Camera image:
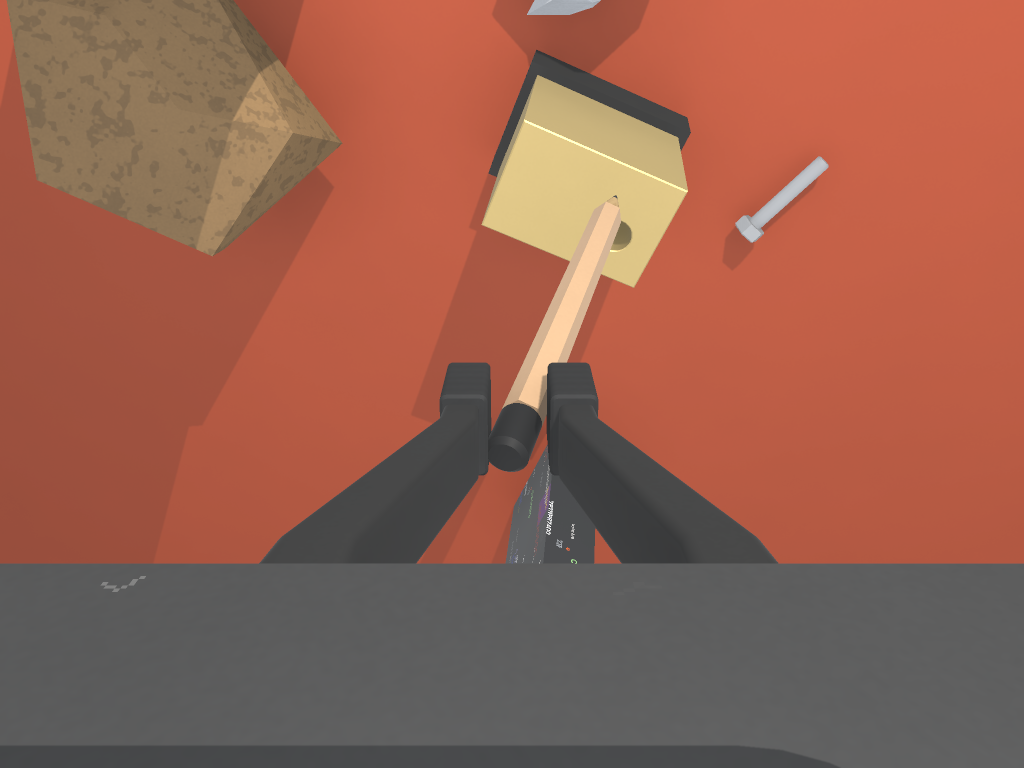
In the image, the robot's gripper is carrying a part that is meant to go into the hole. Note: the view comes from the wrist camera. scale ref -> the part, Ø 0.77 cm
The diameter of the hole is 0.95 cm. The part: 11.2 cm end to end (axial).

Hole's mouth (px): [615, 236]
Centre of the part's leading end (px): [615, 196]
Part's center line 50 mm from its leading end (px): [579, 282]
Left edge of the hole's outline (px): [598, 236]
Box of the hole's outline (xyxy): [598, 220, 631, 251]
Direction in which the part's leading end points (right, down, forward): [0.26, -0.57, 0.78]
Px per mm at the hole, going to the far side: 3.2
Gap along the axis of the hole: 4.7 mm
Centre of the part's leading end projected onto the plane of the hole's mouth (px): [615, 190]
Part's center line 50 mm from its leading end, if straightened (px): [615, 283]
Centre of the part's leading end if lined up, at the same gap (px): [615, 243]

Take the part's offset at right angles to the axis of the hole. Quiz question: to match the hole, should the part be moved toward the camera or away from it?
Away from it

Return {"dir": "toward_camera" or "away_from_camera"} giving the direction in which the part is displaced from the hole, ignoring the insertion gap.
{"dir": "toward_camera"}

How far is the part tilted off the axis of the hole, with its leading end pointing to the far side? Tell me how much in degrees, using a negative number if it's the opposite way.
0.0

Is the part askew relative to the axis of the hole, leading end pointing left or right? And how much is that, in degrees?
Right, 9.3 degrees

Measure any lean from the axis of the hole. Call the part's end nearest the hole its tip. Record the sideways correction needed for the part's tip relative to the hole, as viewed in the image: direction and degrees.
Left, 9.3°
